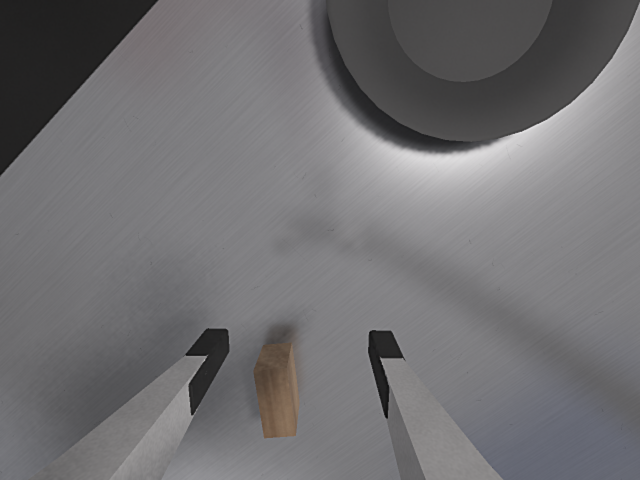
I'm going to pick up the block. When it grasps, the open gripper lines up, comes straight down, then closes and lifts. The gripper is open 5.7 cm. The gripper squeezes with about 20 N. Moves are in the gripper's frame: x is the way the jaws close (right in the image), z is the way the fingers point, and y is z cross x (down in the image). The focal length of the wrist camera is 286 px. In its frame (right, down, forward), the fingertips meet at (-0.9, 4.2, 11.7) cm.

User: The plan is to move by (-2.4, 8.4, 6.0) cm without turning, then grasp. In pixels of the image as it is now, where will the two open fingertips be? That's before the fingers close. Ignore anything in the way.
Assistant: (229, 406) and (314, 407)

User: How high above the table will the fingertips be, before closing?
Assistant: 2.8 cm

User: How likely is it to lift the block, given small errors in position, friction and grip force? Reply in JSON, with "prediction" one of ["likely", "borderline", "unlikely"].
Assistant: {"prediction": "borderline"}
